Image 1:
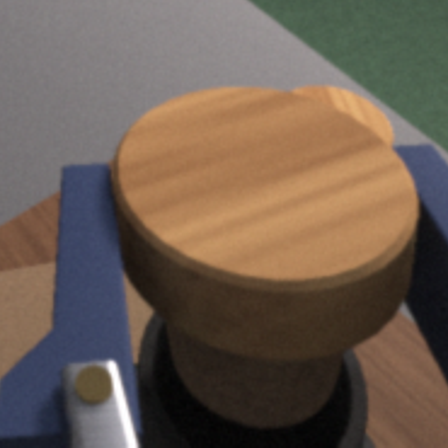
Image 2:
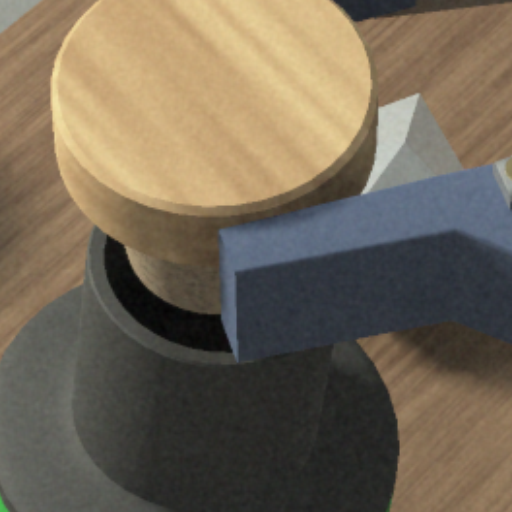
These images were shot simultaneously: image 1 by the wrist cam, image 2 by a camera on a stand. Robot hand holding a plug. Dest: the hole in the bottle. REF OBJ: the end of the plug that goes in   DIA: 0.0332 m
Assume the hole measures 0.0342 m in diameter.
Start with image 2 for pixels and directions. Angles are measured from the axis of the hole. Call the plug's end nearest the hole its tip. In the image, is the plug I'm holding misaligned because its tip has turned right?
Yes
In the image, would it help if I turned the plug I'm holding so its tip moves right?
No
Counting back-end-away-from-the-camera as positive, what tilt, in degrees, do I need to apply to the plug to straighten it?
3 degrees
